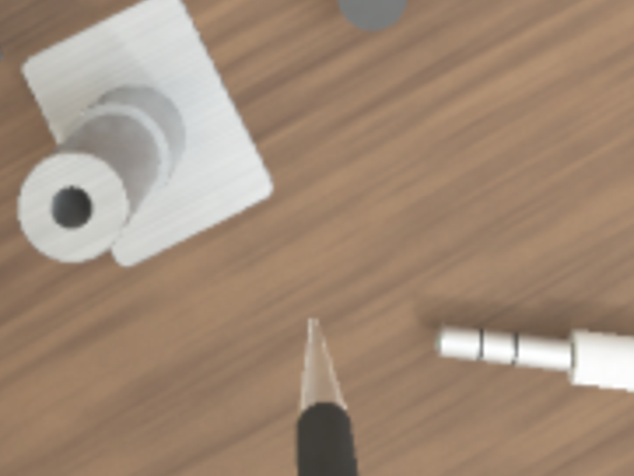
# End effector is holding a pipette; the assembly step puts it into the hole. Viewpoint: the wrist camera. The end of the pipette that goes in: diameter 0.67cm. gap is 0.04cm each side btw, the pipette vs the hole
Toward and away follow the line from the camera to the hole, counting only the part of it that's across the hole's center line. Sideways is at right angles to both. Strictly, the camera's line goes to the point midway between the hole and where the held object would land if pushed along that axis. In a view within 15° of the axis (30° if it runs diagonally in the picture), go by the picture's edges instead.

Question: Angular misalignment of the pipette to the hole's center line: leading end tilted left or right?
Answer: Left
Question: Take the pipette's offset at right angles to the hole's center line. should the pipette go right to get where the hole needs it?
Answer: no
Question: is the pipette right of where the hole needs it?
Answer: yes
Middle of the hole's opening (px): (71, 207)
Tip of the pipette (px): (314, 322)
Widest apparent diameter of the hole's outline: 43 px
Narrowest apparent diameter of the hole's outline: 42 px
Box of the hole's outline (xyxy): [50, 186, 93, 229]
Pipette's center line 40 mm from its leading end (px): (326, 464)
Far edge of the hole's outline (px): (62, 227)
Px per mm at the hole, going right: 5.7
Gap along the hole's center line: 17.5 mm
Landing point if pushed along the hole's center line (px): (318, 281)
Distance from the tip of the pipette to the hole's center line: 44.9 mm
